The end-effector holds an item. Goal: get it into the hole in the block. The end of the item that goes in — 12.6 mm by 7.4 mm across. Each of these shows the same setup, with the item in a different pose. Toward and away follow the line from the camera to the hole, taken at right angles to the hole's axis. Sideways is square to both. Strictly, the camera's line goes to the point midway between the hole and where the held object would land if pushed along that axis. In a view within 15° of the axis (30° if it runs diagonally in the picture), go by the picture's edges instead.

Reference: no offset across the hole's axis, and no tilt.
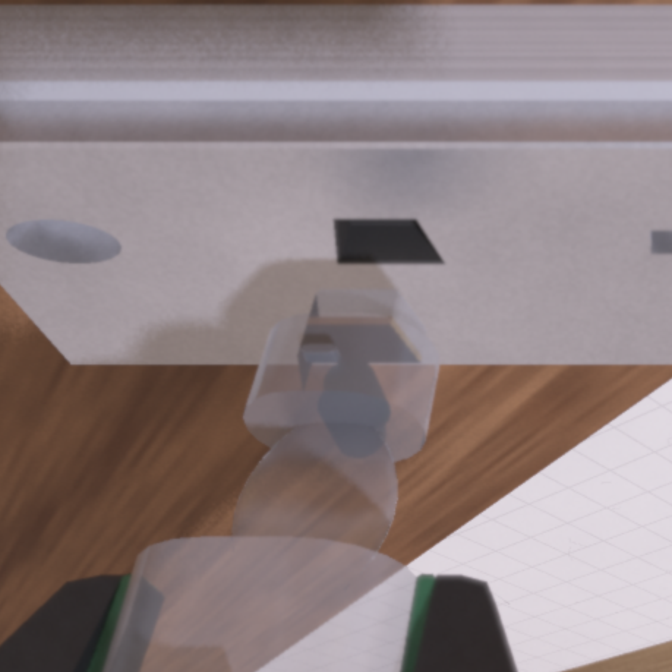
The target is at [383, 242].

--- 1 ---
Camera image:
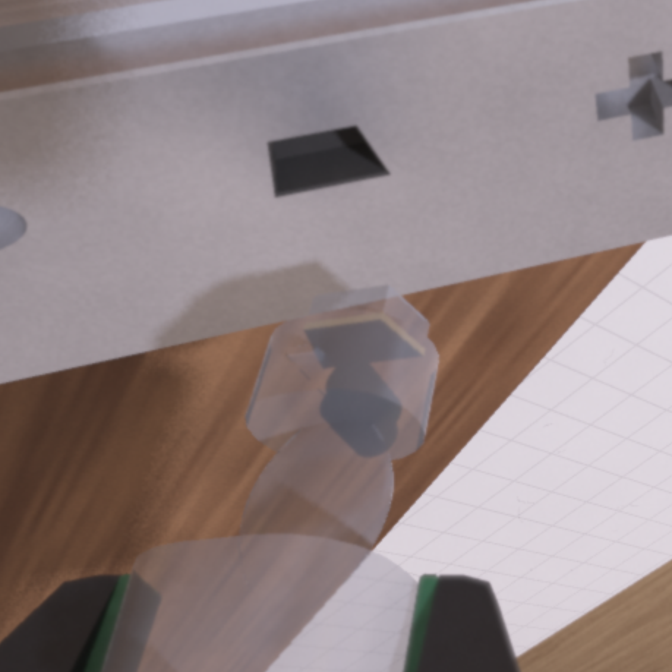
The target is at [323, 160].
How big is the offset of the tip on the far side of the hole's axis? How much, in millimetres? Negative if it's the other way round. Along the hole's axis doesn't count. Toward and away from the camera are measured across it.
9
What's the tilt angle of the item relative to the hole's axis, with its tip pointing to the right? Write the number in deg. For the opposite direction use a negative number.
16
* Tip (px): [366, 308]
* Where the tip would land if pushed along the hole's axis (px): [354, 217]

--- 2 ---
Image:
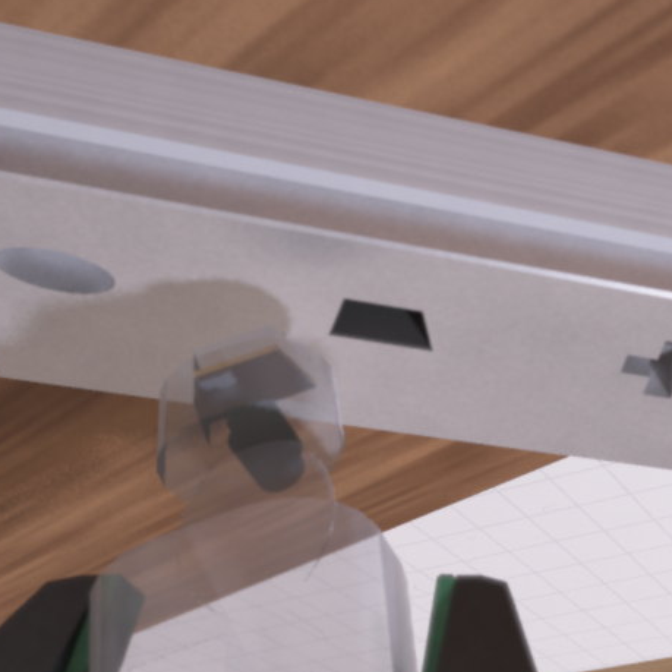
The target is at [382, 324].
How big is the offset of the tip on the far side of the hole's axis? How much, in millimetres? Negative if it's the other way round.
-1
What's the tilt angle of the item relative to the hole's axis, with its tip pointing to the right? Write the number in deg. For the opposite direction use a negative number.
-14
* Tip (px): [248, 356]
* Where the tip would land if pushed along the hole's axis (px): [272, 287]
